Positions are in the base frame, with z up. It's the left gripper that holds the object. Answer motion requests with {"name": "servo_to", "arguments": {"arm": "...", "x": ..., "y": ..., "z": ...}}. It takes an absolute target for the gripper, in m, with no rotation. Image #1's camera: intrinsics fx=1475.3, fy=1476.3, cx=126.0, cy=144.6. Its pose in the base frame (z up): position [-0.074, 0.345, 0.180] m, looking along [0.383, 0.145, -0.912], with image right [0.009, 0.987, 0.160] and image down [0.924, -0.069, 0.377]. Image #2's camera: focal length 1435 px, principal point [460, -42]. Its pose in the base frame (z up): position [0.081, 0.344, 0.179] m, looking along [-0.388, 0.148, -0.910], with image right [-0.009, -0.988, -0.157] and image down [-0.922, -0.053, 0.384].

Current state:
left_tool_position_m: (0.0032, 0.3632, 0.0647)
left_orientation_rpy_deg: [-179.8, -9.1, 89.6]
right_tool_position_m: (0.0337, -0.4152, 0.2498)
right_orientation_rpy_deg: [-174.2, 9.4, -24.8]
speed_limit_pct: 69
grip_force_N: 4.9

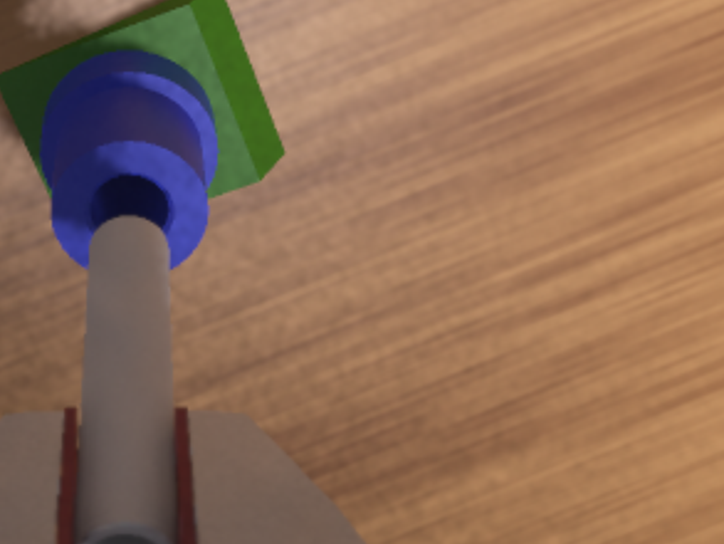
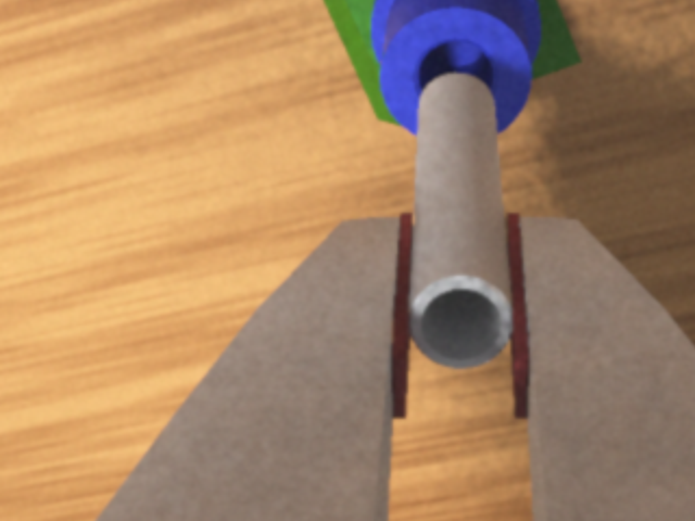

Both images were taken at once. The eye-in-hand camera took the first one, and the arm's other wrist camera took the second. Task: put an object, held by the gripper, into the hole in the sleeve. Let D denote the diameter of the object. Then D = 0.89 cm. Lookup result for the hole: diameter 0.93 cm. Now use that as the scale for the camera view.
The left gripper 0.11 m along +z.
{"name": "servo_to", "arguments": {"arm": "left", "x": 0.0032, "y": 0.3632, "z": 0.1747}}
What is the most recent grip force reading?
4.9 N
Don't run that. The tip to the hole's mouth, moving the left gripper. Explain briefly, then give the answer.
Now at (0.0032, 0.3632, 0.0647)
Move by (-0.0005, 0.0015, -0.0086)
x: 0.0032 - 0.0005 = 0.0027
y: 0.3632 + 0.0015 = 0.3647
z: 0.0647 - 0.0086 = 0.0561
Final answer: {"name": "servo_to", "arguments": {"arm": "left", "x": 0.0027, "y": 0.3647, "z": 0.0561}}
